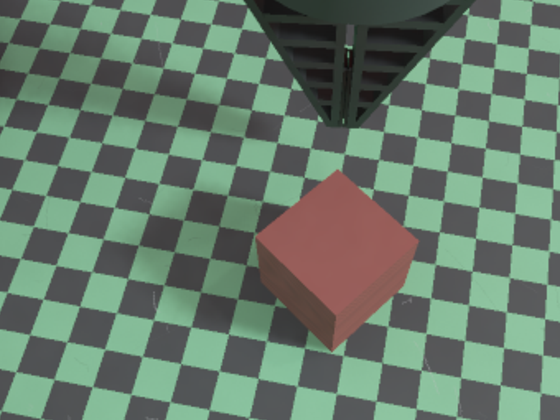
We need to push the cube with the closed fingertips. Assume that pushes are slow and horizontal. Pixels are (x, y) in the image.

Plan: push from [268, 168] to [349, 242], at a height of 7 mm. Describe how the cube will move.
It slides, and turns clockwise by about 45° (seen from above).
